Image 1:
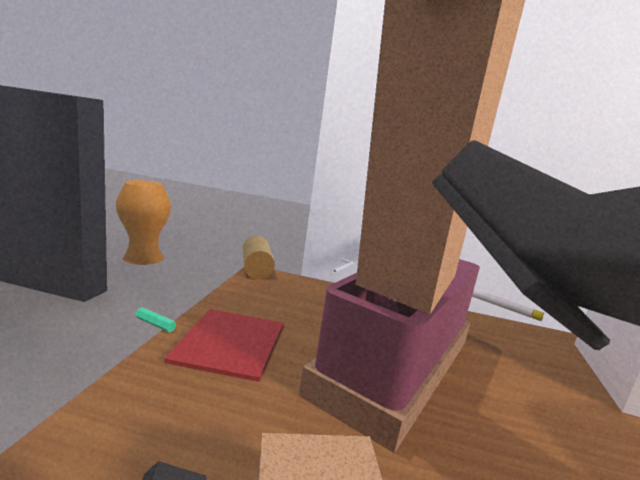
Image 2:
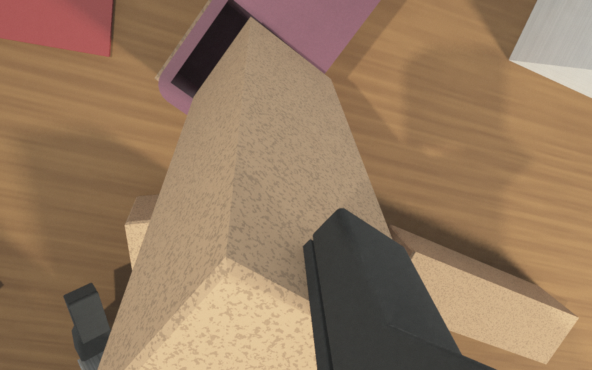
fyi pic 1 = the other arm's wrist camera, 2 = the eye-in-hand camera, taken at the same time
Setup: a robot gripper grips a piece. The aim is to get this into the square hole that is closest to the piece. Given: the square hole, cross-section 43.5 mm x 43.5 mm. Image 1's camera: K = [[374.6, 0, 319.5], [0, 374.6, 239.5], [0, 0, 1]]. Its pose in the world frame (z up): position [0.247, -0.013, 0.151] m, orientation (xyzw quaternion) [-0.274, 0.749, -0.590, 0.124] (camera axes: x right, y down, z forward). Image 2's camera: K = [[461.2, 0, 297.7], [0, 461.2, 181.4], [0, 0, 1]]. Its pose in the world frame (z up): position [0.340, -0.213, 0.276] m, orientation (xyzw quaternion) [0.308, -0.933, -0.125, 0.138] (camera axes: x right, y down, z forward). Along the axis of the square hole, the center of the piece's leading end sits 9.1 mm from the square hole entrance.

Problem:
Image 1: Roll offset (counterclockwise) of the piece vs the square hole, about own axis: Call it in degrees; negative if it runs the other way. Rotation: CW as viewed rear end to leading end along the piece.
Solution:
+1

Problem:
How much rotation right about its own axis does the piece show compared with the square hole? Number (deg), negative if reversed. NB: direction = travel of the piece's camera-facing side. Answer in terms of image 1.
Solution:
+1

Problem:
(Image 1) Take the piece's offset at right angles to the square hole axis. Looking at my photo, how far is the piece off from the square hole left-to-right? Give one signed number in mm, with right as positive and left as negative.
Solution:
+9.1 mm

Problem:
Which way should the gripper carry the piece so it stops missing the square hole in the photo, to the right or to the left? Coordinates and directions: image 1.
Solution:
It should carry it to the left.

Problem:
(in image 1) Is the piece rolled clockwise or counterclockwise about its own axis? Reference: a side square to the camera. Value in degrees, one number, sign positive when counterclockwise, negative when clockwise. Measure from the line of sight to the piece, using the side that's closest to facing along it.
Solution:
-17

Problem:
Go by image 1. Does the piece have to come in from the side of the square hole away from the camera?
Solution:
No

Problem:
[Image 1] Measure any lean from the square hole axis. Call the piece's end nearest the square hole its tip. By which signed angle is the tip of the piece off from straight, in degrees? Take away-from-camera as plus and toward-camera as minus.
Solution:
+14°

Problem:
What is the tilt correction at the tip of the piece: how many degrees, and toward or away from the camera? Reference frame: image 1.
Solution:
14° toward the camera

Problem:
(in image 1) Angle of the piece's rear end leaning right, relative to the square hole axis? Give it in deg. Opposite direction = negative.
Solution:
-2
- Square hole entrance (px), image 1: (387, 291)
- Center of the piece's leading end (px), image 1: (406, 281)
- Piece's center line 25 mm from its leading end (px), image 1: (413, 242)
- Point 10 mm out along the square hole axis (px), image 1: (390, 275)
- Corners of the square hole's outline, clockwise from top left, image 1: (335, 288), (370, 271), (435, 293), (409, 317)
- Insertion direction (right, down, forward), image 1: [-0.14, 0.95, 0.27]
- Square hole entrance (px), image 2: (241, 72)
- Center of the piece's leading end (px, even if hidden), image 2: (262, 87)
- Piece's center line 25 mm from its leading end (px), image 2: (262, 109)
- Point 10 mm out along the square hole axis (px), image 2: (243, 74)
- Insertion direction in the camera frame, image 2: [-0.18, -0.32, 0.93]
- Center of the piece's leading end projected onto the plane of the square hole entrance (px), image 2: (260, 84)
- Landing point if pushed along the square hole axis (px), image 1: (403, 296)
